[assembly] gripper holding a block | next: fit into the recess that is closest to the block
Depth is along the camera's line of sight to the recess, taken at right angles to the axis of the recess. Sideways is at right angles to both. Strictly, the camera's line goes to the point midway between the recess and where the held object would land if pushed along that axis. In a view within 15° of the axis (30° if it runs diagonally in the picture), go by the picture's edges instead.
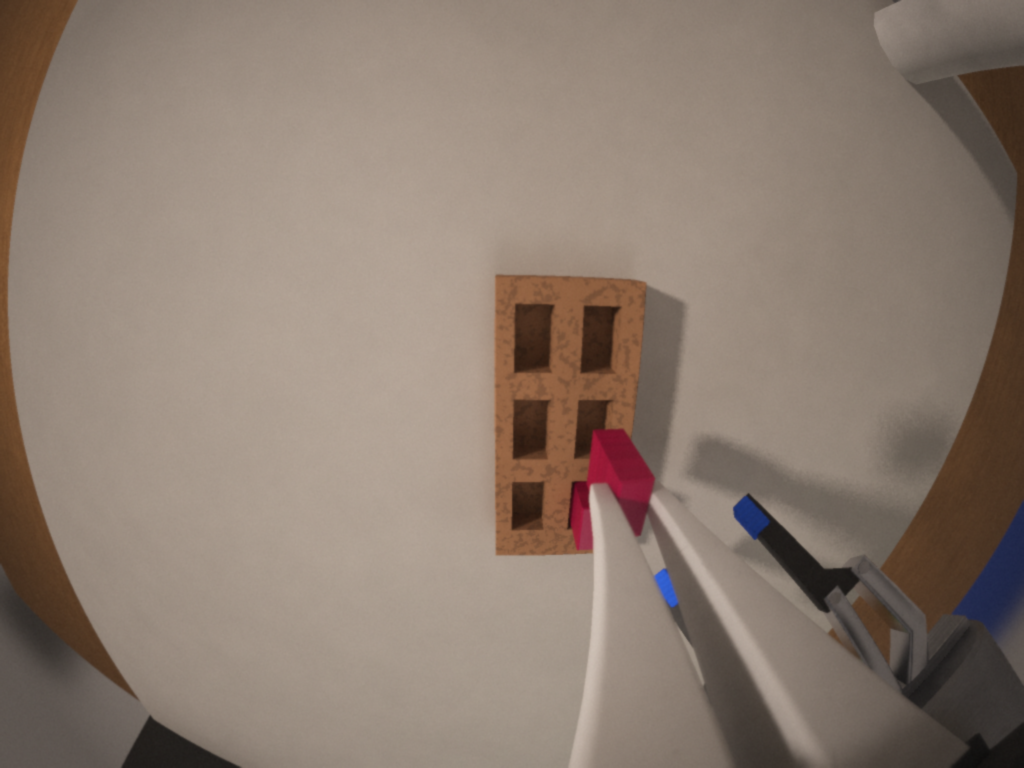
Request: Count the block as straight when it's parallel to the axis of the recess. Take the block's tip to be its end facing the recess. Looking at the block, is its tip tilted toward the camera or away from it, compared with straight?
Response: toward
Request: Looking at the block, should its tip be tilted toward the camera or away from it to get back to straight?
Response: away
